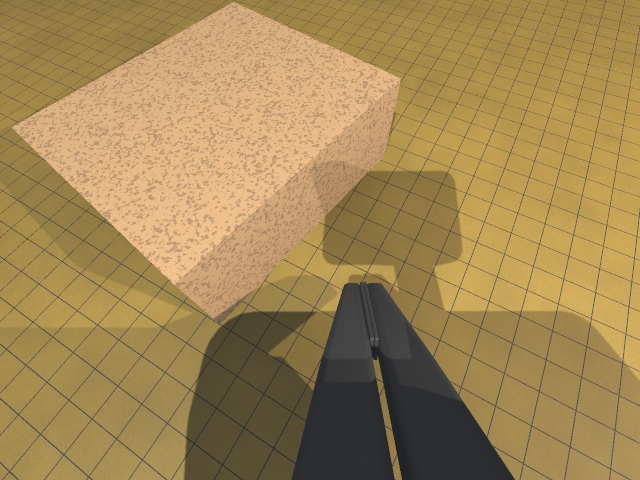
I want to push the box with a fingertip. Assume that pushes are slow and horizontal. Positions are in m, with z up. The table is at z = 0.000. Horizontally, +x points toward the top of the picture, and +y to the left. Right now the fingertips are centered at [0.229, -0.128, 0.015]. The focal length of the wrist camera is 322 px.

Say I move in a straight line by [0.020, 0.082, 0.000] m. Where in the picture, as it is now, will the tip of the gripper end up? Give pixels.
[165, 247]

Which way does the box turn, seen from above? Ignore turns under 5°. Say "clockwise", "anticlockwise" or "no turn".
clockwise
